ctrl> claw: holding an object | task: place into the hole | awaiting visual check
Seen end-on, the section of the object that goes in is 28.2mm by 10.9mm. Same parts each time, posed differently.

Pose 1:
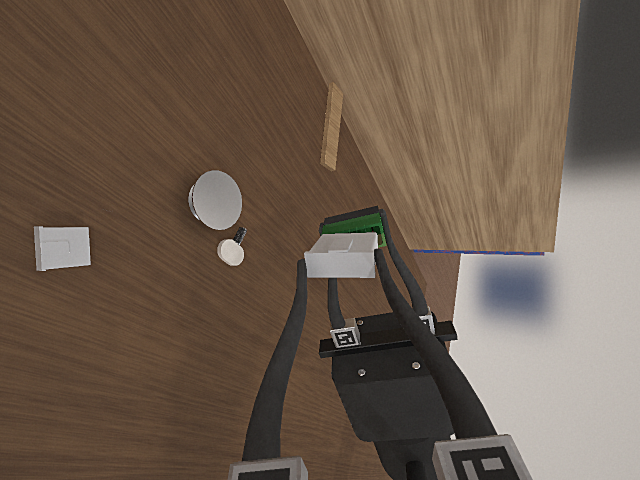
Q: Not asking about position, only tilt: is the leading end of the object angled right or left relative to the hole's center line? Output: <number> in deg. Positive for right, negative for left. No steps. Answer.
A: 8.9
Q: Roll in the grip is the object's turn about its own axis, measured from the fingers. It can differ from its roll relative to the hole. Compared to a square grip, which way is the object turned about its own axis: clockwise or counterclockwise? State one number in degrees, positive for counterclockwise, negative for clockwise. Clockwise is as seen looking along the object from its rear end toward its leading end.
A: -2.3
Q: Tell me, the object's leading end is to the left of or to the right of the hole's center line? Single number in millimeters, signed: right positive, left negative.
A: -2.2
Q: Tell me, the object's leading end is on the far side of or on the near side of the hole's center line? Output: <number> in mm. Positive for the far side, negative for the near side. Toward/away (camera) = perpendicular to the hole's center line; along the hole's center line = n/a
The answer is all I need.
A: -1.1
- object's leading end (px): (349, 243)
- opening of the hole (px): (353, 240)
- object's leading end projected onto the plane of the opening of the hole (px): (349, 238)
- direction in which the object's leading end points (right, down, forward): [0.25, -0.33, 0.91]

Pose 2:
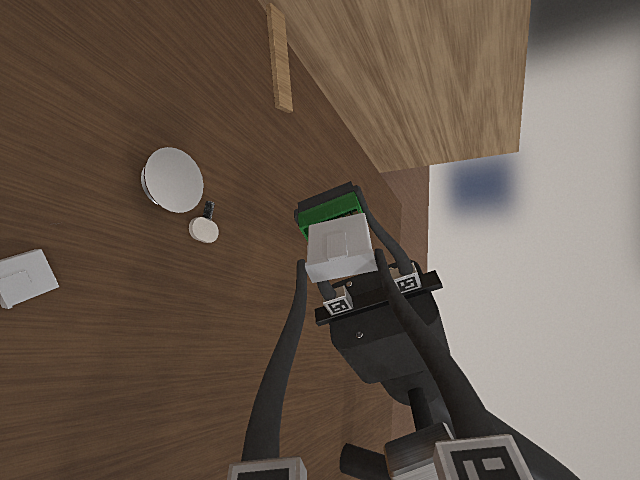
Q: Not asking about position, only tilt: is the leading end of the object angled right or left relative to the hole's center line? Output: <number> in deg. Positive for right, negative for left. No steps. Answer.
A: 5.0
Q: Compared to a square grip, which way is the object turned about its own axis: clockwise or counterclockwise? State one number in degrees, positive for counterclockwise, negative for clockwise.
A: 8.7
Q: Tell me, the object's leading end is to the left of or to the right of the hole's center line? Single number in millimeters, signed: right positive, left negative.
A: 2.6
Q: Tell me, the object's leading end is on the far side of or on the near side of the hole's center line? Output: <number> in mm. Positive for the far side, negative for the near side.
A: -0.4
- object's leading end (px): (338, 227)
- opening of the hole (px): (333, 226)
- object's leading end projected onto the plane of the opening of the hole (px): (338, 225)
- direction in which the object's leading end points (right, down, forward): [0.00, -0.67, 0.75]

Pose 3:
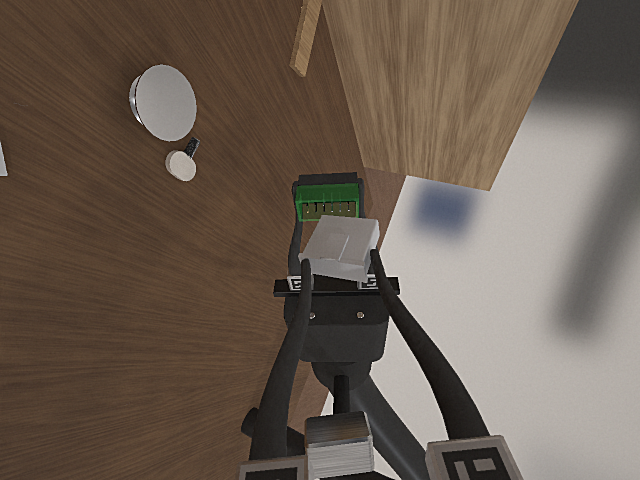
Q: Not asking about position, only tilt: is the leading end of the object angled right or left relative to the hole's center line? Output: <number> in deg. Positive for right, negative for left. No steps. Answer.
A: 18.5
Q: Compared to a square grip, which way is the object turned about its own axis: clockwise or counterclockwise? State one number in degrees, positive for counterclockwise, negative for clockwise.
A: 5.0
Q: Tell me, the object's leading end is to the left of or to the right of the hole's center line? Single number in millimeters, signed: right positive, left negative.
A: 11.1
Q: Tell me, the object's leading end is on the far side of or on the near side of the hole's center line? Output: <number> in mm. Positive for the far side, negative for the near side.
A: 1.3
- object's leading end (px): (350, 224)
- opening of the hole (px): (327, 210)
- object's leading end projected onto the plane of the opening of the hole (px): (349, 211)
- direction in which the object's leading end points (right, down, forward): [0.35, -0.72, 0.60]

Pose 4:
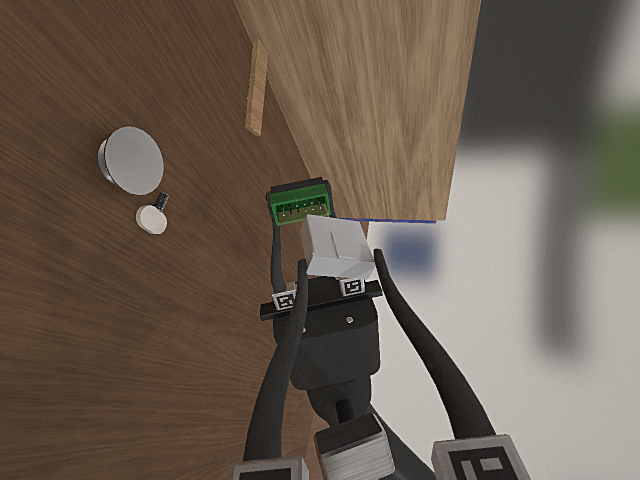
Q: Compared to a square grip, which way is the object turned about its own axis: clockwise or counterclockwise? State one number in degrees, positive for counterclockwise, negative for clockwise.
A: -25.6
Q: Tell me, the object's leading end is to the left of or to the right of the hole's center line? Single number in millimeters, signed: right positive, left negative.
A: 12.3
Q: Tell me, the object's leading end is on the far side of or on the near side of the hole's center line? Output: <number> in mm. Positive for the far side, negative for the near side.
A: 0.0
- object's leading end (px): (330, 226)
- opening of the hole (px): (301, 209)
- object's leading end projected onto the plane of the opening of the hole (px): (323, 204)
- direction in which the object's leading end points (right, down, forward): [-0.16, -0.69, 0.71]
